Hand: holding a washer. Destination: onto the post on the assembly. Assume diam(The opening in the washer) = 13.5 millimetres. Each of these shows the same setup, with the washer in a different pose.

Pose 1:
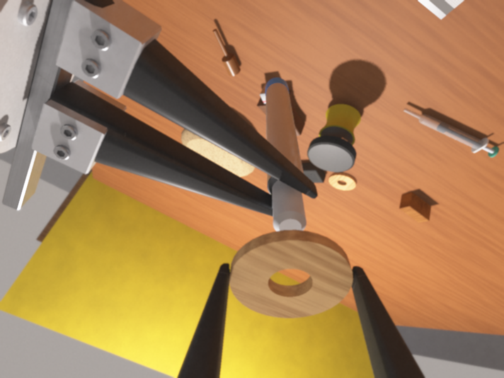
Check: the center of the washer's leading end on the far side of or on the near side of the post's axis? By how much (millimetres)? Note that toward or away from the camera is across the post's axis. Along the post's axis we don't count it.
9.4 mm to the far side
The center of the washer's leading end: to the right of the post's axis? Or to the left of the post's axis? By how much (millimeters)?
1.5 mm left
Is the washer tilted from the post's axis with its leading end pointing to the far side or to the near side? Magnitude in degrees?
0.5° to the near side
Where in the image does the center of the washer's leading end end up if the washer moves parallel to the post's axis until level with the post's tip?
(287, 248)

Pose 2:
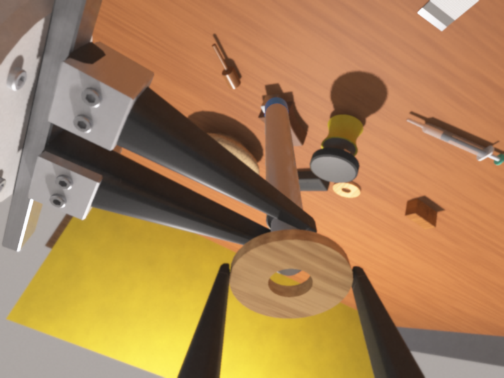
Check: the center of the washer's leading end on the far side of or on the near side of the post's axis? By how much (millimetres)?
0.0 mm
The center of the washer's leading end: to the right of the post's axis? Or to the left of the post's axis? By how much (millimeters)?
0.0 mm
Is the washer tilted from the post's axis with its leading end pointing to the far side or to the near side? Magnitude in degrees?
0.0°
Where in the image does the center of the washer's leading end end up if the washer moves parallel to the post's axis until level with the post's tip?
(289, 268)

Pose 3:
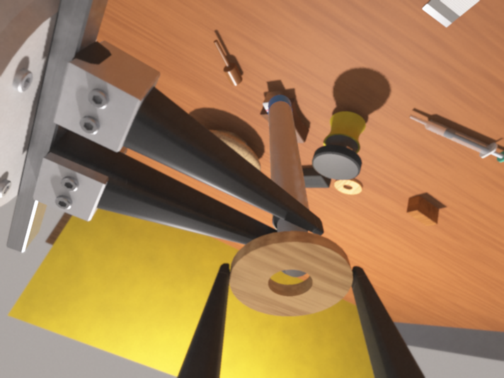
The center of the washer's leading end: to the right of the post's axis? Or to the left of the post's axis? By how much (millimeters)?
2.3 mm left
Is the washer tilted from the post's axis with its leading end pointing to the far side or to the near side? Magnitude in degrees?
1.7° to the near side
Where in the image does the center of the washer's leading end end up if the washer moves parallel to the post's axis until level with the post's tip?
(289, 269)

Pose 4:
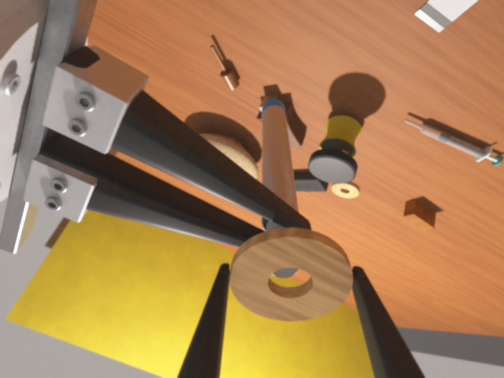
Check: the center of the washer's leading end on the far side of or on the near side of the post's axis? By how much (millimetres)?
0.7 mm to the near side
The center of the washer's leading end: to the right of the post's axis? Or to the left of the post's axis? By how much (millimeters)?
1.8 mm right
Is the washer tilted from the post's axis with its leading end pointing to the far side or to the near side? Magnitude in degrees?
3.2° to the far side
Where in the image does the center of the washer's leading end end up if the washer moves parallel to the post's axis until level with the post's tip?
(289, 269)

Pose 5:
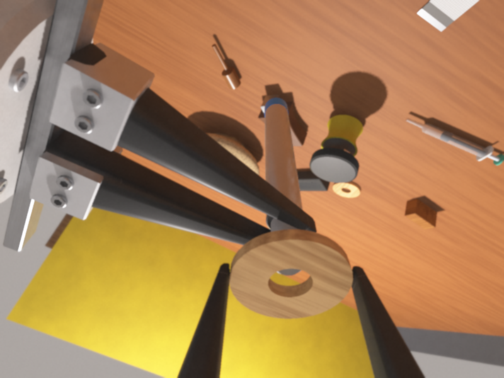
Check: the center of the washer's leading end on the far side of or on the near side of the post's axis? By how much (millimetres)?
0.4 mm to the near side
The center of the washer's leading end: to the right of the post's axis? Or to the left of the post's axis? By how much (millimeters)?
0.1 mm right
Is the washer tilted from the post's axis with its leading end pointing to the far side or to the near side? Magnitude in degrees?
0.1° to the far side
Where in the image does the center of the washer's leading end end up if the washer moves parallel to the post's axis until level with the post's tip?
(289, 267)

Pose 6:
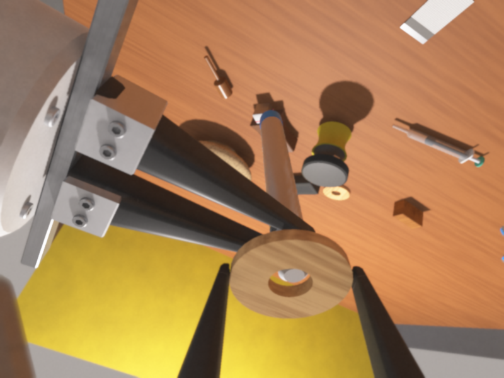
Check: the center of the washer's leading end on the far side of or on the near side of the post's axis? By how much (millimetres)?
10.1 mm to the near side
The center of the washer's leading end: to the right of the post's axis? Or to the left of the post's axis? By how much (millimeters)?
1.4 mm left
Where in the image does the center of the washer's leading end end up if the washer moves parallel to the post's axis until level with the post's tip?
(287, 256)

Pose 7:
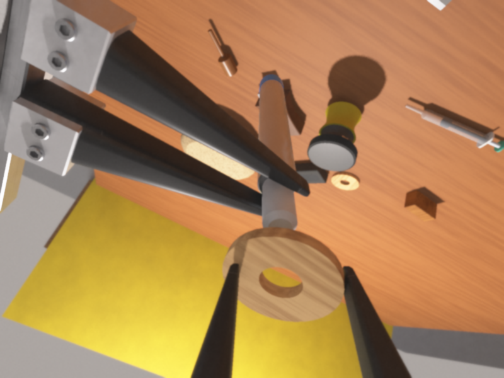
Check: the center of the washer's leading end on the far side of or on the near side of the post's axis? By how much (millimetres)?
14.2 mm to the far side
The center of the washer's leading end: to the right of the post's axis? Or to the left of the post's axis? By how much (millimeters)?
0.0 mm
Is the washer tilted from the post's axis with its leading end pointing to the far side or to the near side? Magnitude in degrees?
2.5° to the far side
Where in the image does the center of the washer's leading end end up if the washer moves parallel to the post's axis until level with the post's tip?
(282, 260)

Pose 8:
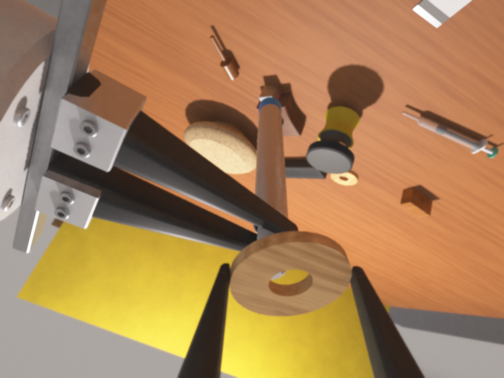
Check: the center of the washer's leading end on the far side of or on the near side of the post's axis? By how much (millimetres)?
10.2 mm to the near side
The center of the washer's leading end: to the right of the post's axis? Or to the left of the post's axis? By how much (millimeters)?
5.7 mm right
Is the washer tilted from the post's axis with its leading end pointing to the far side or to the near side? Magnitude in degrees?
0.7° to the far side
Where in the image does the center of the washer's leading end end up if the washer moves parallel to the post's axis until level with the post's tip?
(287, 254)
